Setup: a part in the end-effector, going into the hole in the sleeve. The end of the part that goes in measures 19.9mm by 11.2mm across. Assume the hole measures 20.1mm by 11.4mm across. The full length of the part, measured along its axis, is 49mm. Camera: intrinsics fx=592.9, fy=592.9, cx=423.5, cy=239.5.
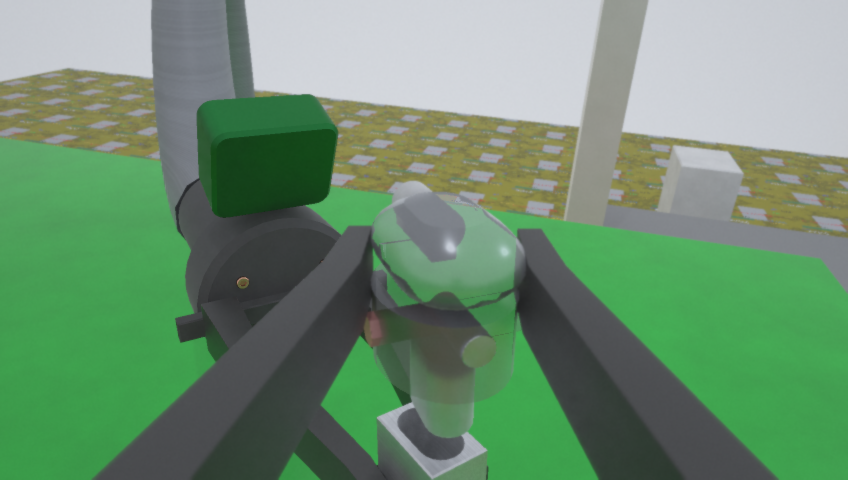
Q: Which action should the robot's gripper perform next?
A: Twist the part 14 degrees counterclockwise, as seen from its rear end. Move the part 2 mm left and 4 mm away from the camera. Then push it straight in.

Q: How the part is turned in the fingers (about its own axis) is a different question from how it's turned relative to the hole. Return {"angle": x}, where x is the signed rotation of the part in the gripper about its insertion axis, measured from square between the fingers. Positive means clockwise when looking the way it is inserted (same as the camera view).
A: {"angle": -23}

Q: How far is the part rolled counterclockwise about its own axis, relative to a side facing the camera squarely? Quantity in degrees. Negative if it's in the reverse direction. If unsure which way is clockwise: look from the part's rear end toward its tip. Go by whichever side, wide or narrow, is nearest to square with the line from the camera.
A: 23

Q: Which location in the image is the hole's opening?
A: [430, 432]

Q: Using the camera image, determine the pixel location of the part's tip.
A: [440, 410]

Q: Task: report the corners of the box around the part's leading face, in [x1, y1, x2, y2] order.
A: [412, 385, 471, 437]

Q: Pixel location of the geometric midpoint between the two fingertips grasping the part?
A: [443, 258]

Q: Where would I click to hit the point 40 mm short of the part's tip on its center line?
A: [443, 251]

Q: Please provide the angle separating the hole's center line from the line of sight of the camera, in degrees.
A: 49 degrees

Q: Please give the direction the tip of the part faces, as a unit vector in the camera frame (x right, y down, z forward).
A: [0.00, 0.92, 0.39]

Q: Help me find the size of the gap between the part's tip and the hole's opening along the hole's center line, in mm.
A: 9 mm

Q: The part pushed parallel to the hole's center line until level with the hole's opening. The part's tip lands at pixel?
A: [440, 442]

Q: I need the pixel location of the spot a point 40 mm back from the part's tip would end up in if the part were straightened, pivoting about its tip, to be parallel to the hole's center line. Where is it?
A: [443, 251]

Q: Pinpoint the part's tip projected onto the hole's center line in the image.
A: [430, 400]
